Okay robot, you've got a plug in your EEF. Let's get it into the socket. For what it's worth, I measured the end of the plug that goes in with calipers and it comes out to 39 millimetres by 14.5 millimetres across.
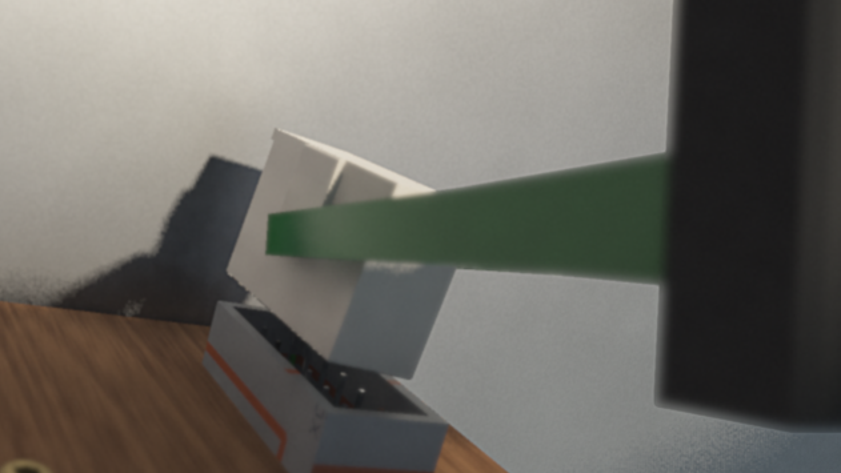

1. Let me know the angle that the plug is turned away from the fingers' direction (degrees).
74
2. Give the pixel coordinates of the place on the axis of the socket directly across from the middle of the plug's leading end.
(326, 334)
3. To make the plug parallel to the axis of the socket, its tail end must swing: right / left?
left
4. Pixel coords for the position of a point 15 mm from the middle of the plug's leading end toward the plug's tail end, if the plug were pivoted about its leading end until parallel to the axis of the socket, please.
(334, 231)
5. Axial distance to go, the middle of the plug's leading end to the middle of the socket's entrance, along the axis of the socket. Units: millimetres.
3.5 mm
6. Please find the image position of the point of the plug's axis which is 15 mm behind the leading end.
(343, 233)
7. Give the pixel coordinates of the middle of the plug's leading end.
(309, 321)
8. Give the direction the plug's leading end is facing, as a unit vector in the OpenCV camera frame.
[-0.34, 0.93, 0.15]
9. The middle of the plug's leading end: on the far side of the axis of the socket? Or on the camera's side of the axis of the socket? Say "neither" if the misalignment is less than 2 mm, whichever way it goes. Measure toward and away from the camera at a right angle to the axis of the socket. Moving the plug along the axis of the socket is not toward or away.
far side
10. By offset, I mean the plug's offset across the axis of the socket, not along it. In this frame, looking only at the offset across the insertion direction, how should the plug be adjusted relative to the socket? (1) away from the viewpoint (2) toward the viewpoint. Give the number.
2
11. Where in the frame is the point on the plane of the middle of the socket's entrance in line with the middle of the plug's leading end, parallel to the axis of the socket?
(304, 342)
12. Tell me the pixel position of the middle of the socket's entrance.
(321, 355)
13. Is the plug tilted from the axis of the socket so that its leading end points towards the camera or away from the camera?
towards
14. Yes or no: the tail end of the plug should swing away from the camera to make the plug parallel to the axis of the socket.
no
